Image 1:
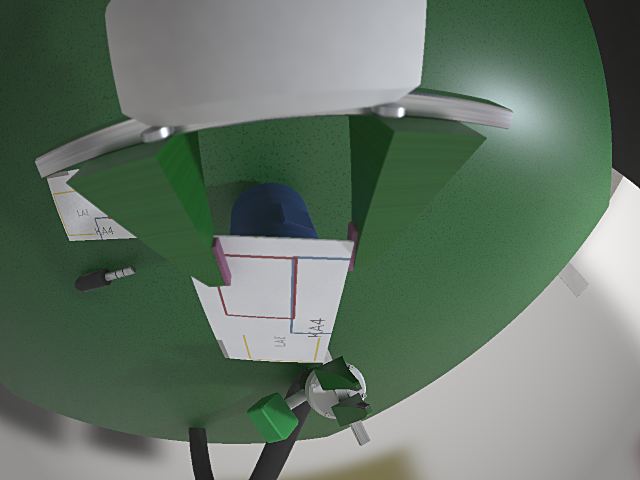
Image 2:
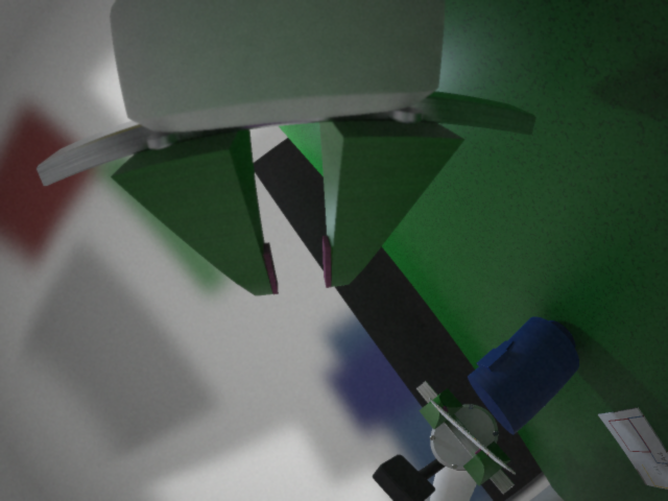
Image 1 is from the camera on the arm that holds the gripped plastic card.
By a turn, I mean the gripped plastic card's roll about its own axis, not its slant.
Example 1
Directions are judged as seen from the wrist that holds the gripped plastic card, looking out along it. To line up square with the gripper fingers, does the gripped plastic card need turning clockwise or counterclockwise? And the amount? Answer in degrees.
counterclockwise, 7 deg
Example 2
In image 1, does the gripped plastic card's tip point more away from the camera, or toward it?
away
